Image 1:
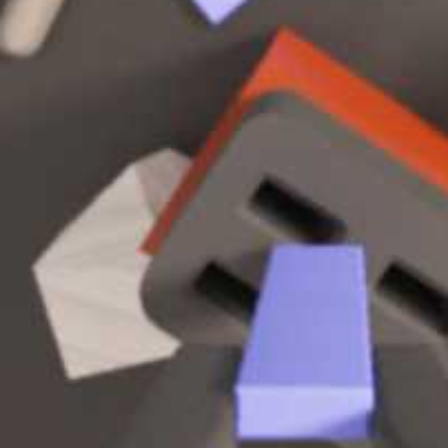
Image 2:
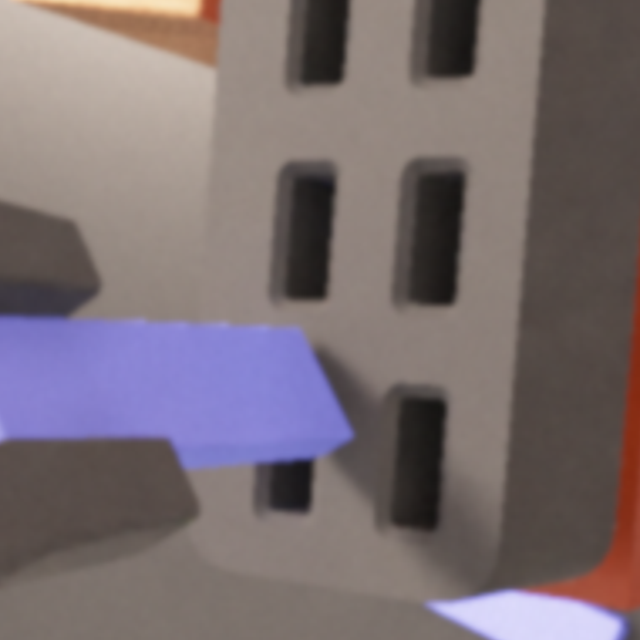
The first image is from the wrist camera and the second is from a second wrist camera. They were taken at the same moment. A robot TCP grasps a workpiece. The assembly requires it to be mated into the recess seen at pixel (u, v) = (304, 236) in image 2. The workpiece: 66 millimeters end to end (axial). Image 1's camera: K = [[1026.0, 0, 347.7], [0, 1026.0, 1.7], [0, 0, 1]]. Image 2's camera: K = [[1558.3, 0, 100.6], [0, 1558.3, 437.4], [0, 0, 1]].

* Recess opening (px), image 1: x=419, y=302
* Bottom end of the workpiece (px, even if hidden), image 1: x=317, y=261
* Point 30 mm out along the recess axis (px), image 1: x=440, y=366
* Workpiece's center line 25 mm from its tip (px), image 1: x=313, y=304
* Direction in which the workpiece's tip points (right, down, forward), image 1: [-0.01, -0.01, 1.00]
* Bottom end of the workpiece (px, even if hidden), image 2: x=310, y=392
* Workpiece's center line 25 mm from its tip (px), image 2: x=202, y=395
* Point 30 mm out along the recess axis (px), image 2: x=171, y=208
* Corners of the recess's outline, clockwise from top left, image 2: x=287, y=172, x=331, y=171, x=321, y=301, x=277, y=299
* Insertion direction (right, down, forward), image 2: [0.61, 0.00, 0.80]
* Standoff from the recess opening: 0.1 cm
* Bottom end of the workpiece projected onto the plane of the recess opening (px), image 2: x=316, y=392
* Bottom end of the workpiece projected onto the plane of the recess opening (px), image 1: x=317, y=259

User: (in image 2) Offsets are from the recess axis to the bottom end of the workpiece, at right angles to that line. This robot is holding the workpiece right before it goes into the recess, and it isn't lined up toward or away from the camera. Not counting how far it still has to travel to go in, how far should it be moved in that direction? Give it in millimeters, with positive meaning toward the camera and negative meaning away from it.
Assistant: -5 mm

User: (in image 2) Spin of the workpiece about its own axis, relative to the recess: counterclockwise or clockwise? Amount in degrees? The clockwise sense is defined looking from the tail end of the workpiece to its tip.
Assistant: 33 degrees counterclockwise

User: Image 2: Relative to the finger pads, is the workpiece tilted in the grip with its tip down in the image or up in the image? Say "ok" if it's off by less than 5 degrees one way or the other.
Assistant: ok

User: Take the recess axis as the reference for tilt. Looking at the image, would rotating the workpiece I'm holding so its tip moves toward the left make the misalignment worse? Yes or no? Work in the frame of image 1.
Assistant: No

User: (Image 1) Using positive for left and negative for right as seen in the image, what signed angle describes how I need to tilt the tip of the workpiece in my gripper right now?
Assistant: 2°

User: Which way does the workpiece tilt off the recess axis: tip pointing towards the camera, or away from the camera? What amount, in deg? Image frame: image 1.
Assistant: 1 degree away

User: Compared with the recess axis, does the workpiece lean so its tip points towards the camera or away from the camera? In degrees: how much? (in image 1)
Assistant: 1 degree away
